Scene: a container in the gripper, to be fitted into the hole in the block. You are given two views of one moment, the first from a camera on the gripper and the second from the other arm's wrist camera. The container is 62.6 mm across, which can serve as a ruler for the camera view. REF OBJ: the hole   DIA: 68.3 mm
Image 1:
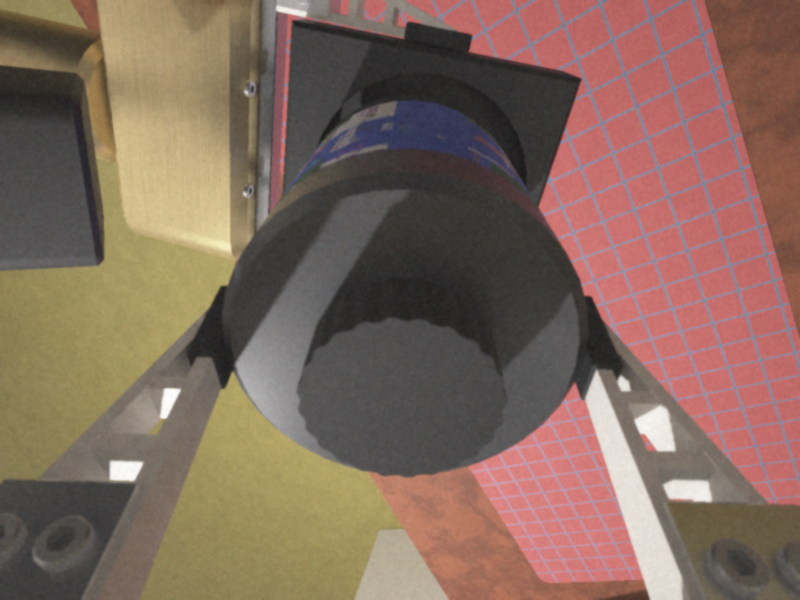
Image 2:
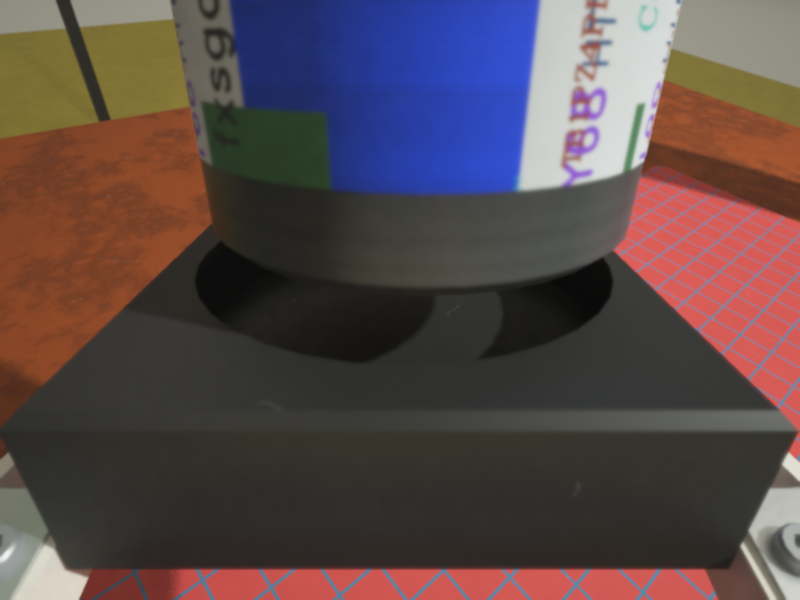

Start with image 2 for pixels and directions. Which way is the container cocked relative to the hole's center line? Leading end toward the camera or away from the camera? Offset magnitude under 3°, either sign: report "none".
none
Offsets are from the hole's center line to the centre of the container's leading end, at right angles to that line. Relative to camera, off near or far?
Near
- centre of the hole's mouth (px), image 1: (418, 190)
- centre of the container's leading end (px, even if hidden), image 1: (409, 203)
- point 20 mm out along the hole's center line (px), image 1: (418, 212)
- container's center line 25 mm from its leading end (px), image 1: (407, 235)
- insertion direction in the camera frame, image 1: [0.03, -0.52, 0.86]
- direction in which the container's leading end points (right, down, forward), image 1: [0.03, -0.52, 0.86]
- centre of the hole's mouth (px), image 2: (403, 252)
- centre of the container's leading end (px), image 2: (417, 214)
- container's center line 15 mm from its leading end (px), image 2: (419, 115)
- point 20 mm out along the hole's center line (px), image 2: (404, 131)
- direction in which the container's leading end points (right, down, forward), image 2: [0.00, 0.88, 0.47]
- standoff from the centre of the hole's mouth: 7.6 mm
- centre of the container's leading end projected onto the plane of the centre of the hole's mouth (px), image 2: (416, 258)
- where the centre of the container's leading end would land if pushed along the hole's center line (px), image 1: (409, 196)
